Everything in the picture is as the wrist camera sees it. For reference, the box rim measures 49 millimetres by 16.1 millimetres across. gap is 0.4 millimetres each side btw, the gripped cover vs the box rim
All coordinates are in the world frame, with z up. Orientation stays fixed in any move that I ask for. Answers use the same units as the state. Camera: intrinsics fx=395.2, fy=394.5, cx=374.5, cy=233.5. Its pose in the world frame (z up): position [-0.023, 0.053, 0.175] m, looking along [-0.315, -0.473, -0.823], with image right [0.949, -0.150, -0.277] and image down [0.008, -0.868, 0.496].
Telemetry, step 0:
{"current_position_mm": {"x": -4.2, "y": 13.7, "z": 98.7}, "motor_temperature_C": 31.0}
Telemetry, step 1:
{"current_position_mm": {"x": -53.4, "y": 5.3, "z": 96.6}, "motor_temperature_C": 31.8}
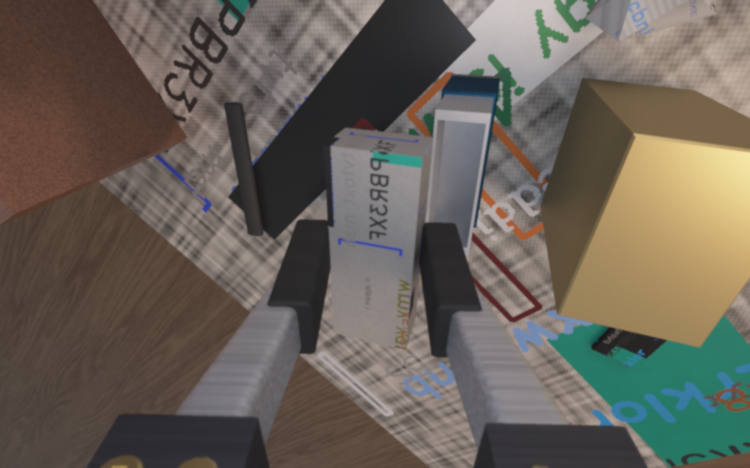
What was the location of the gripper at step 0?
{"x": -4.2, "y": 13.7, "z": 98.7}
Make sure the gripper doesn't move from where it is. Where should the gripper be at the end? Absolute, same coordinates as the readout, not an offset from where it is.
{"x": -53.4, "y": 5.3, "z": 96.6}
